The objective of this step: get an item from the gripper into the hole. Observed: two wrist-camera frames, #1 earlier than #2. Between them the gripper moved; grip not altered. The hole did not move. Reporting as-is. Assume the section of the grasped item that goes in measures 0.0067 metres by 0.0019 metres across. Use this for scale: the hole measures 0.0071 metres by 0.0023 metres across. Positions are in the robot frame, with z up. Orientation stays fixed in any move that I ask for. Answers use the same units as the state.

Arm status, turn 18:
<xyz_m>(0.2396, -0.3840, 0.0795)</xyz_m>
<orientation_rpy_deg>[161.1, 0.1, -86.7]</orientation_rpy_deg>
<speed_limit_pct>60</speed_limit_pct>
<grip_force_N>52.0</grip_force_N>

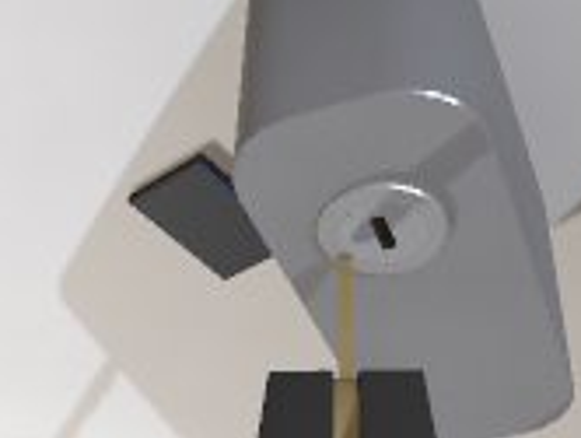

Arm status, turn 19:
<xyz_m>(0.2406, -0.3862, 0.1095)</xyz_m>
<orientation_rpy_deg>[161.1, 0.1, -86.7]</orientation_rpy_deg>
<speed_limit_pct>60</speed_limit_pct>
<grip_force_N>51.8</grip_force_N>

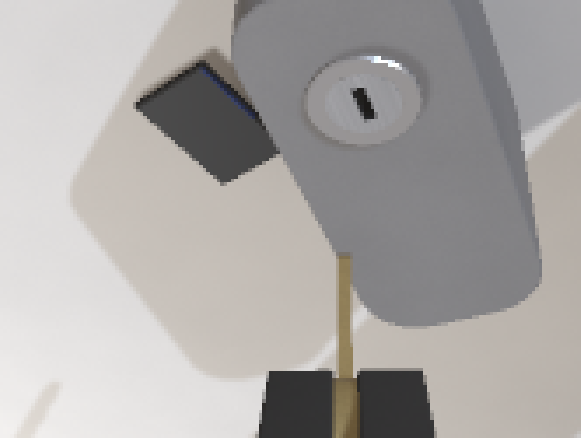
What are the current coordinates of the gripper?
(0.2406, -0.3862, 0.1095)

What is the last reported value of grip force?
51.8 N

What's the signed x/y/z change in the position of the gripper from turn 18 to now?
(0.0010, -0.0022, 0.0300)

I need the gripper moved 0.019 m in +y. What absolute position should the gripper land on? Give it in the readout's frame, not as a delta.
(0.2406, -0.3672, 0.1095)

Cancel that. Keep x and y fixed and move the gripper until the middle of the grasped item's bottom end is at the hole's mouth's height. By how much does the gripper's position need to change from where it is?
(0.0000, 0.0000, -0.0318)
